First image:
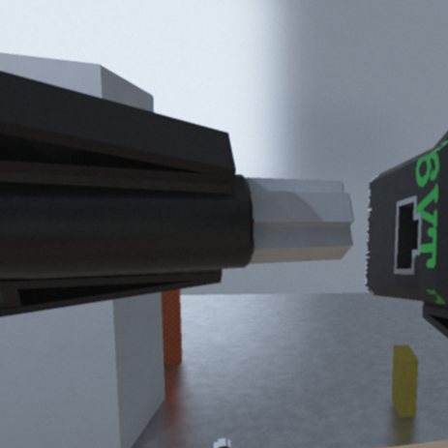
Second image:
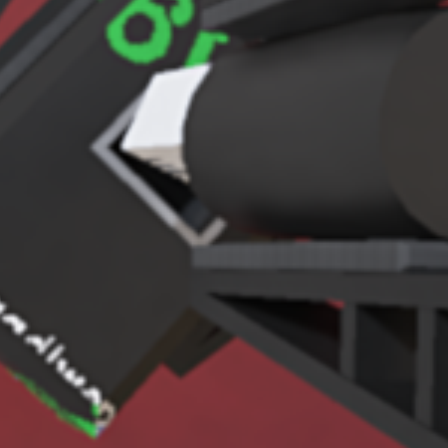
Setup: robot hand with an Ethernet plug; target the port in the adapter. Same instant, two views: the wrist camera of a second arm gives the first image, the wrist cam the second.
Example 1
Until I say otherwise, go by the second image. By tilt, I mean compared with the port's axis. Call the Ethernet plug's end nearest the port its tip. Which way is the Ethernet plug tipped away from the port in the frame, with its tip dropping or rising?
rising
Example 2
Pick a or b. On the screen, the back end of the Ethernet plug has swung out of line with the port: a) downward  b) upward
a
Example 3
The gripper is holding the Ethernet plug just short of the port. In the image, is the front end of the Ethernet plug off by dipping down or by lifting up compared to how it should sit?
up
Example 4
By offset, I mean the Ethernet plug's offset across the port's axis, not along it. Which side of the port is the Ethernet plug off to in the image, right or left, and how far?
Left, 1.3 mm
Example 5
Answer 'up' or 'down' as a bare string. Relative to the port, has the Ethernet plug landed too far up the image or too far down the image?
up
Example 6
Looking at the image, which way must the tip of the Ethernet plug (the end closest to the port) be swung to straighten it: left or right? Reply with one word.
right
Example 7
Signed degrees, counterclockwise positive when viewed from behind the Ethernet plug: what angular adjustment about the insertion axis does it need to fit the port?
-18
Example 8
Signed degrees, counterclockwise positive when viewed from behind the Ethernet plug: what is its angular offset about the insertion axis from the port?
+18
